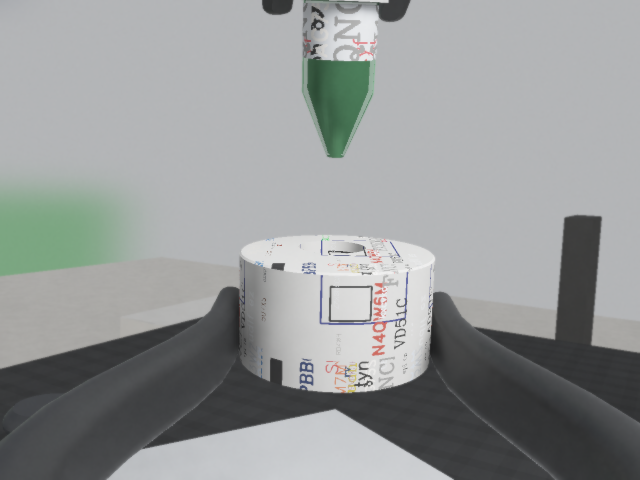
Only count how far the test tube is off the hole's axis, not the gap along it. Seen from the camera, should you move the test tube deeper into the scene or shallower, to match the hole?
Deeper

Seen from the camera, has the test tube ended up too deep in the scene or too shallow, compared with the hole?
Too shallow

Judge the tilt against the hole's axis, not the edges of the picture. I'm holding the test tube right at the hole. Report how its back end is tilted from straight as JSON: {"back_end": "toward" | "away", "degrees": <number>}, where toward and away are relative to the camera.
{"back_end": "toward", "degrees": 11}
